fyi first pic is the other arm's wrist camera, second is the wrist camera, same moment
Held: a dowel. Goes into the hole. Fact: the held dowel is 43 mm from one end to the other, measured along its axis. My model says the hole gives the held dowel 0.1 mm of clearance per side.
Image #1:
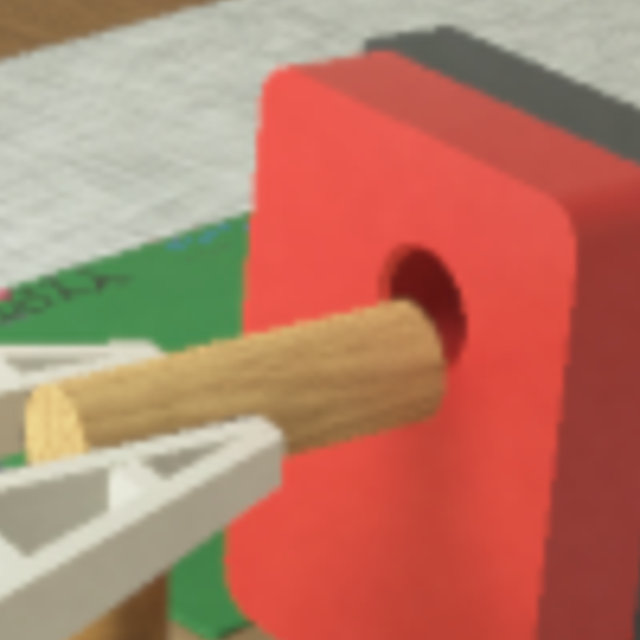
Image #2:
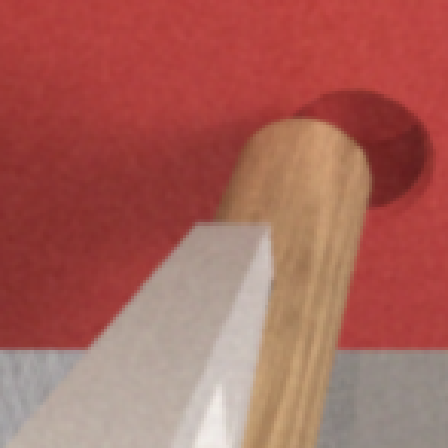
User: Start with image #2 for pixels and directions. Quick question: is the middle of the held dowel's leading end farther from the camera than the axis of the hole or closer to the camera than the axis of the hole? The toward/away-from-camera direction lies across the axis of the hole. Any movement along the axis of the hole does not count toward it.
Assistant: farther
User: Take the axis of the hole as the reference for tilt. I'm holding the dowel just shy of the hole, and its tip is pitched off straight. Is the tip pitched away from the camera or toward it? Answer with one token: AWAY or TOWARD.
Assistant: AWAY
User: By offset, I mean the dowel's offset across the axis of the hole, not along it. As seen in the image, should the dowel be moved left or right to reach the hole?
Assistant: Right
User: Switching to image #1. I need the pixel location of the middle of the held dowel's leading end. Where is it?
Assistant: (408, 361)
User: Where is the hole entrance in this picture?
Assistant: (420, 312)
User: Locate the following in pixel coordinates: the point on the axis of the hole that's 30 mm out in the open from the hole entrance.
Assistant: (193, 367)
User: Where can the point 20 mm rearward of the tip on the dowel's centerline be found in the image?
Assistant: (254, 399)
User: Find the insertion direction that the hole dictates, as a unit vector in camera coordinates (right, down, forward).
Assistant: [0.78, -0.10, 0.62]
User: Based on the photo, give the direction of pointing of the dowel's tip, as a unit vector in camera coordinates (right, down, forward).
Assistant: [0.81, -0.11, 0.57]
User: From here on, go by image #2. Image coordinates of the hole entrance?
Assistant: (356, 158)
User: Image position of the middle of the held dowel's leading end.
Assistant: (302, 179)
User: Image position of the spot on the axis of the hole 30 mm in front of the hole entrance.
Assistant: (313, 397)
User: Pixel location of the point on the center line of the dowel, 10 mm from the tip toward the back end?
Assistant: (283, 244)
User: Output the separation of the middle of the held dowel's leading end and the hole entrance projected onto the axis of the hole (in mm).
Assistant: 1.9
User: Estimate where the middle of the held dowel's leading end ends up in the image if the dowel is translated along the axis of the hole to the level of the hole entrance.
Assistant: (305, 167)
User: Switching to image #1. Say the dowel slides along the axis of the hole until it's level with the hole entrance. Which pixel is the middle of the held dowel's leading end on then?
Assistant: (422, 357)
